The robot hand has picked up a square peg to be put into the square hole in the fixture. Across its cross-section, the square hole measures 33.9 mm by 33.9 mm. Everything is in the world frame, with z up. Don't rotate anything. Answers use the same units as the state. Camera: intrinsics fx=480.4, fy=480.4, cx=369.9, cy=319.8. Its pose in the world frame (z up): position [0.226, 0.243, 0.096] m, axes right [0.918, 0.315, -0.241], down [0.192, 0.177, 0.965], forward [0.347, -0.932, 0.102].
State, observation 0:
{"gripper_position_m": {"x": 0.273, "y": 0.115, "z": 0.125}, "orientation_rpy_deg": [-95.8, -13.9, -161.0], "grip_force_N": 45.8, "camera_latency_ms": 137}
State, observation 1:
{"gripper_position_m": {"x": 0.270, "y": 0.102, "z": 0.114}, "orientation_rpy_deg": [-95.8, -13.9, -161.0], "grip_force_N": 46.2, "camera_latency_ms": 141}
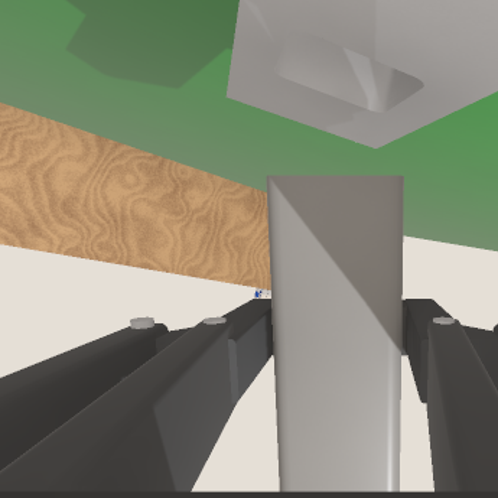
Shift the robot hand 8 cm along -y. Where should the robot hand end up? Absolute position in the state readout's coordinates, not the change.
{"x": 0.270, "y": 0.022, "z": 0.114}
